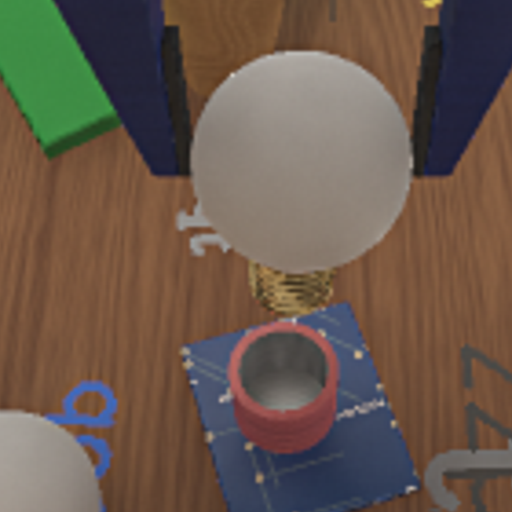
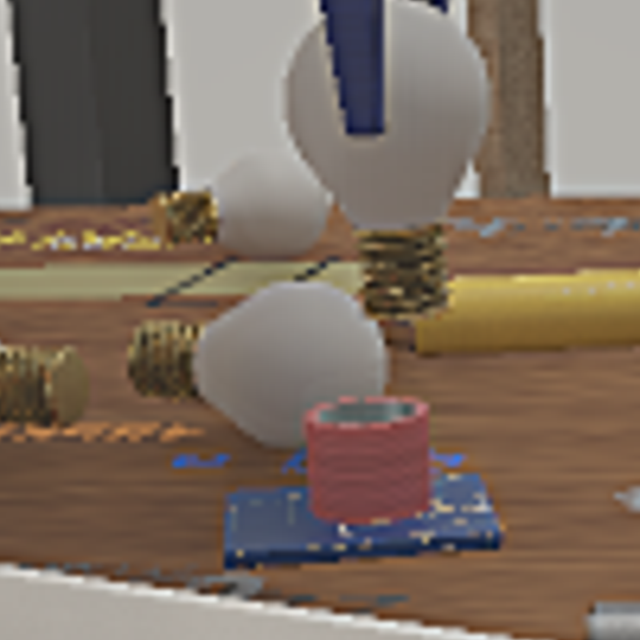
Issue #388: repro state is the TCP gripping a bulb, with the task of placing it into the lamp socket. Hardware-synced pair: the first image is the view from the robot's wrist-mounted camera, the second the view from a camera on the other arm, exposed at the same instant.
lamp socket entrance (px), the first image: (283,369)
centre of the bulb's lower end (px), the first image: (291,282)
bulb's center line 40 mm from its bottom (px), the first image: (305,121)
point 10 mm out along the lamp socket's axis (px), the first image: (282,342)
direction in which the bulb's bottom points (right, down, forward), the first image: [-0.05, 0.56, 0.83]
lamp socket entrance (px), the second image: (365,412)
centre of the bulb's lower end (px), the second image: (406,311)
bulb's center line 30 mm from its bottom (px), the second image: (388,112)
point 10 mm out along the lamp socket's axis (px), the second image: (361,348)
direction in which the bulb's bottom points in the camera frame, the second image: [0.08, 0.95, 0.30]
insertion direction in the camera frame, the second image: [0.06, 0.97, 0.25]
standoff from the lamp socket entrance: 1.6 cm
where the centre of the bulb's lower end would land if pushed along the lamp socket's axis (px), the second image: (413,414)
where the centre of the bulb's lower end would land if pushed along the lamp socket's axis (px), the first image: (291,329)
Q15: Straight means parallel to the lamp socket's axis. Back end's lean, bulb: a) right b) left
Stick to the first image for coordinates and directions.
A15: a
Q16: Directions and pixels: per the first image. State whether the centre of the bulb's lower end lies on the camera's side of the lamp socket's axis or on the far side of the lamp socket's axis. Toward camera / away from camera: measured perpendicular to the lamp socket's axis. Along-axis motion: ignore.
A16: far side
